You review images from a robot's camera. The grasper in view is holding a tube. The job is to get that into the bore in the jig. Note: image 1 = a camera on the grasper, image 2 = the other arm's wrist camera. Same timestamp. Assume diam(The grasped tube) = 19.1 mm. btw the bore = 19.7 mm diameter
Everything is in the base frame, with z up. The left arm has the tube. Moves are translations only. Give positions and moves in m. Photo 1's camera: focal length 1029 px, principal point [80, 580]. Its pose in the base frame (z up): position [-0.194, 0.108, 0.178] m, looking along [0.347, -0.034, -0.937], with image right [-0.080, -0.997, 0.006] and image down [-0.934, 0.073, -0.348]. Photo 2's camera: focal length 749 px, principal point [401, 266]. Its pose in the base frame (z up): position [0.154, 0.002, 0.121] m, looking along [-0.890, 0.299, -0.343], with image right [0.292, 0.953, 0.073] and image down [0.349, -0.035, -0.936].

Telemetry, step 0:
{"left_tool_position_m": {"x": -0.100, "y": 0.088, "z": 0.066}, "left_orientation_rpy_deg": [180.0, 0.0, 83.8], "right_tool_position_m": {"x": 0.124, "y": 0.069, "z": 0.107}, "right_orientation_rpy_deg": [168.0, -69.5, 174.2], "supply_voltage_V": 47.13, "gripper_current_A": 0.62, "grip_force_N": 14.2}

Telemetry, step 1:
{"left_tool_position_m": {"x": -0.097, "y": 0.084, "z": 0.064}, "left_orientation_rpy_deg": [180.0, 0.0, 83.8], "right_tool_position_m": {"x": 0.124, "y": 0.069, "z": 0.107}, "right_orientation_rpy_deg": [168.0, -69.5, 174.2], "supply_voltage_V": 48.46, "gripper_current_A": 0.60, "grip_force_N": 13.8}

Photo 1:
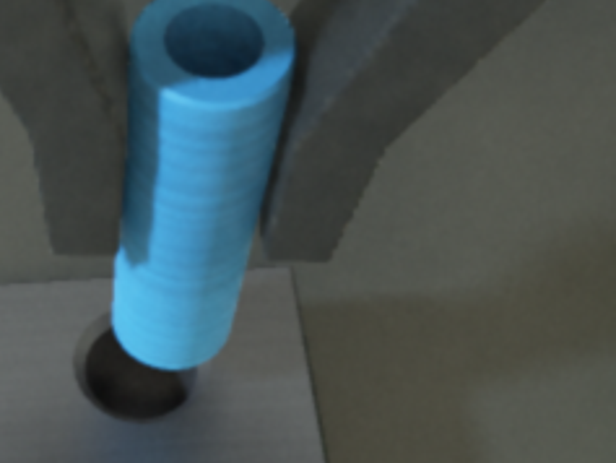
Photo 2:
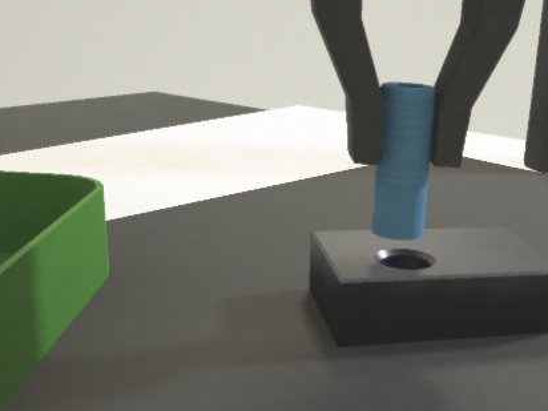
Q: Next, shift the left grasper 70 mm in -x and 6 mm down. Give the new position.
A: {"x": -0.167, "y": 0.084, "z": 0.058}
